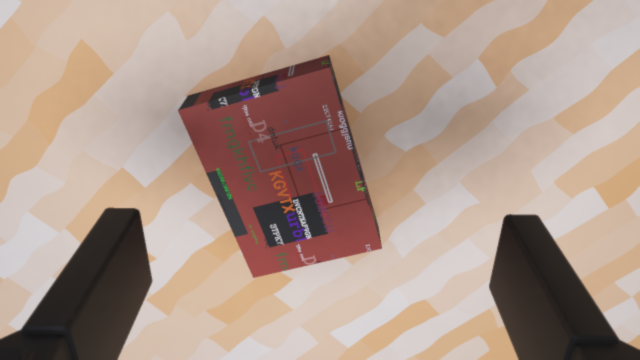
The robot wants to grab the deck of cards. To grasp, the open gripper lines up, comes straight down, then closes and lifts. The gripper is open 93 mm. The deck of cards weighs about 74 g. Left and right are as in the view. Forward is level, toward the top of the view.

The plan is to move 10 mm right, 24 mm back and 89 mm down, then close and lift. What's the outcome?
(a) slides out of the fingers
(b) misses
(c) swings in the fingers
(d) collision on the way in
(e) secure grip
d
